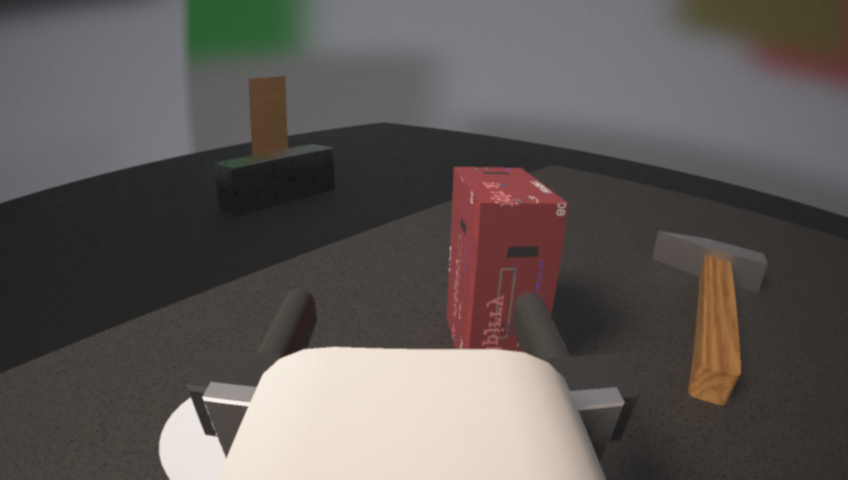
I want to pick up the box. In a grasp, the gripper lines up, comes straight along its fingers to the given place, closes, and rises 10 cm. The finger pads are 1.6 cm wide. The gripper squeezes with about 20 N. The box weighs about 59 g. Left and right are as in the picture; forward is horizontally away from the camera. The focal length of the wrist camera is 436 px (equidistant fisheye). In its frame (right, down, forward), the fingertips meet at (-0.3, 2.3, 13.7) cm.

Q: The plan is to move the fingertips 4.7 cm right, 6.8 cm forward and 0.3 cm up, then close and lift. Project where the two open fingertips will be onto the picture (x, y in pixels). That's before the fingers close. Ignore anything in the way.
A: (452, 227) and (581, 229)

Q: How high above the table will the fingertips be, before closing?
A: 7.5 cm

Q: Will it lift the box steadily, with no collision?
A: Yes

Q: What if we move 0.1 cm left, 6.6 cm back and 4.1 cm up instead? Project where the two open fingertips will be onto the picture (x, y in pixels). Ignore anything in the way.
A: (198, 299) and (610, 306)

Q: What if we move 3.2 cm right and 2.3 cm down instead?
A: (415, 367) and (588, 362)
